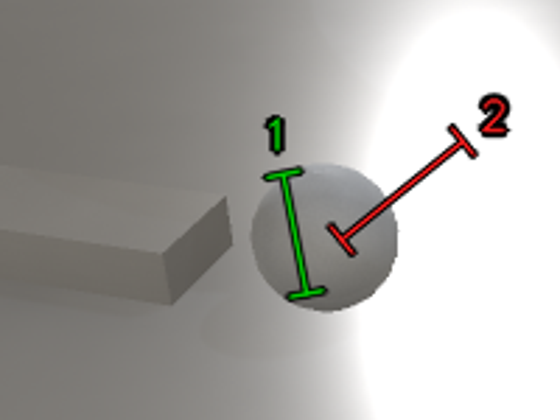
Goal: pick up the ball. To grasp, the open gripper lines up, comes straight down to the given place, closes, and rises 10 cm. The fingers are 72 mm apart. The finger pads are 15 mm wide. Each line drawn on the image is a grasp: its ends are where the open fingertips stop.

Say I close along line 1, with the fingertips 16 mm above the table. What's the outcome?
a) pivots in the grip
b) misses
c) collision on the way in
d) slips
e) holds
e
